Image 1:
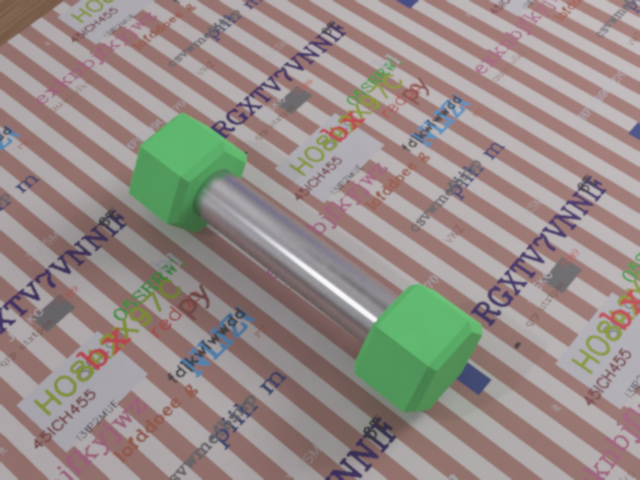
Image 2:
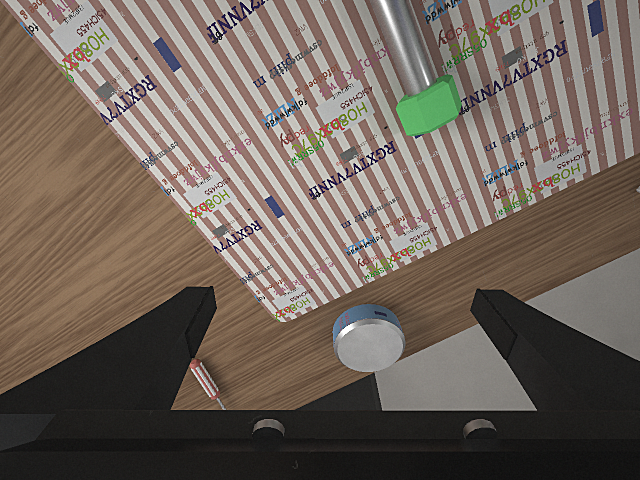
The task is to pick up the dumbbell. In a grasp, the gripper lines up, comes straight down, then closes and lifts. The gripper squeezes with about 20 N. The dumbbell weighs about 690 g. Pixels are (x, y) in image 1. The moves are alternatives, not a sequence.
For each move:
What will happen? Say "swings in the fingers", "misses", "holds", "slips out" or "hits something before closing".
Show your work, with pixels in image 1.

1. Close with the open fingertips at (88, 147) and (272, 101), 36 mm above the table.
Way in: clear.
The fingers overlap it by 7 mm from their tips.
They meet a corner or a slope.
That's too steep for friction to hold.
Answer: slips out

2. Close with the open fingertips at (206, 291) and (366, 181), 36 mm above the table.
Way in: clear.
Between the pads: nothing. They close 3 mm short of it.
Answer: misses
